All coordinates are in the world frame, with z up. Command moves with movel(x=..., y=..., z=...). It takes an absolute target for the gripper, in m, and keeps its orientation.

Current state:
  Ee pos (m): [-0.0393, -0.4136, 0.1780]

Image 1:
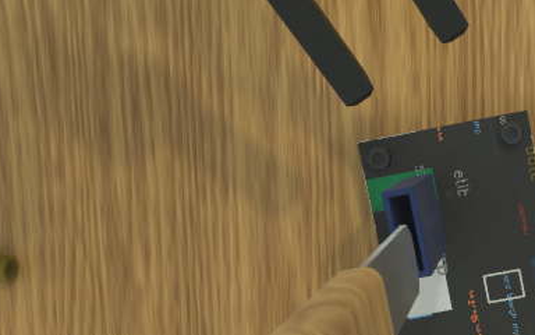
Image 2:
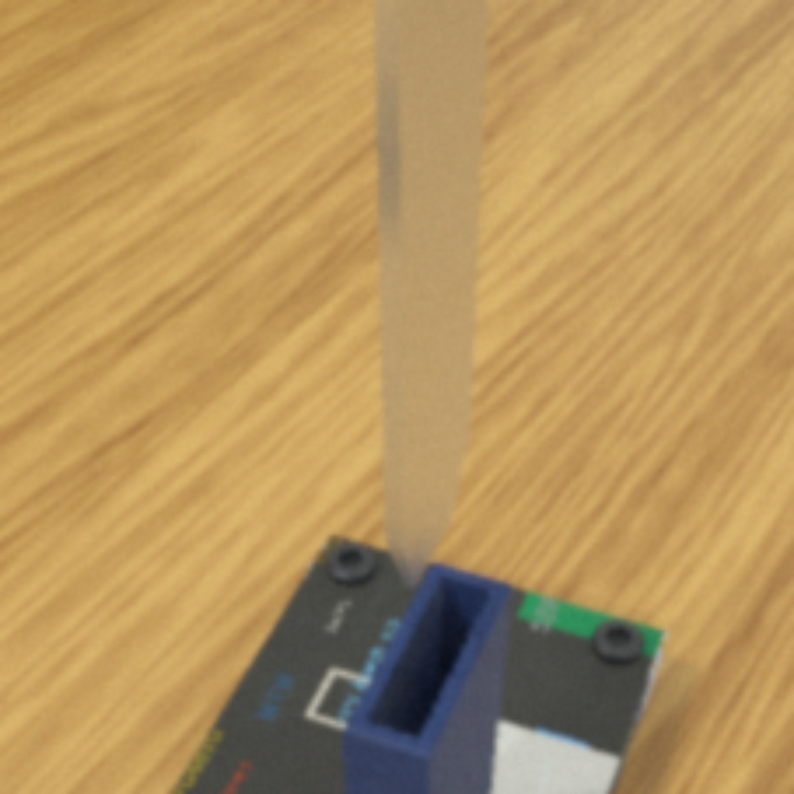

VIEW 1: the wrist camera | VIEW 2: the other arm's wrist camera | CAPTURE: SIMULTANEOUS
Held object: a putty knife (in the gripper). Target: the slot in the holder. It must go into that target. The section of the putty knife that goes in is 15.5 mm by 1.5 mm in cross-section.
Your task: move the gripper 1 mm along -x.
movel(x=-0.0403, y=-0.4136, z=0.1780)
